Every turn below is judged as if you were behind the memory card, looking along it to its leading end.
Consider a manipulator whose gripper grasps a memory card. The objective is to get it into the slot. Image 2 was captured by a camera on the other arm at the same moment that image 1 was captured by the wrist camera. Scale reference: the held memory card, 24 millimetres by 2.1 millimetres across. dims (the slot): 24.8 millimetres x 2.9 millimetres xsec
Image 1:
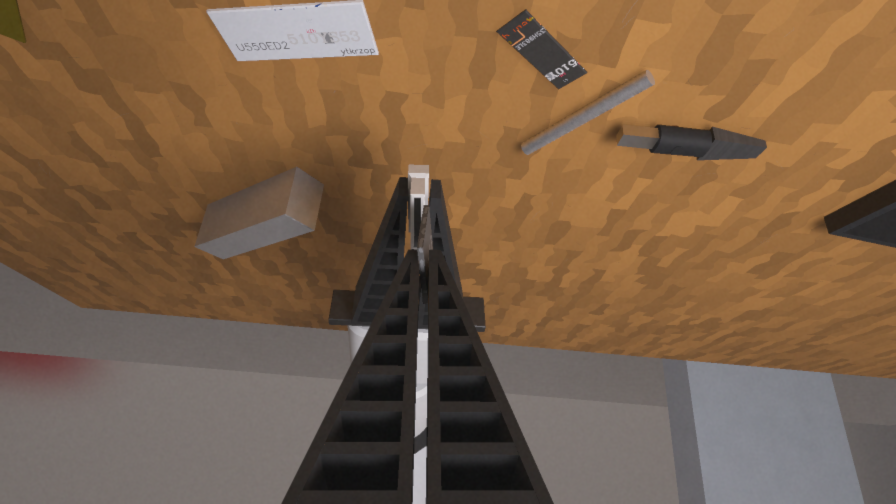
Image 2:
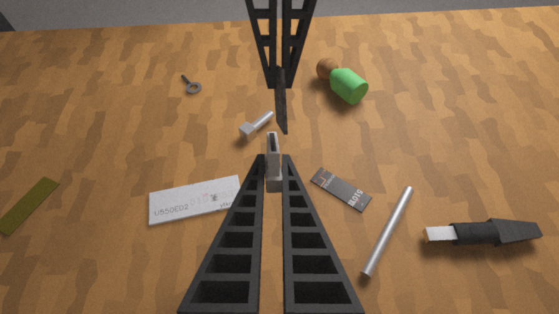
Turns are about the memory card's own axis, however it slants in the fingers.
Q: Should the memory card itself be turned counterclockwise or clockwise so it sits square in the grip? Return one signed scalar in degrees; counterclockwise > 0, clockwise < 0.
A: -5.8
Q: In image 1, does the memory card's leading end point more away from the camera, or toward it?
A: Away
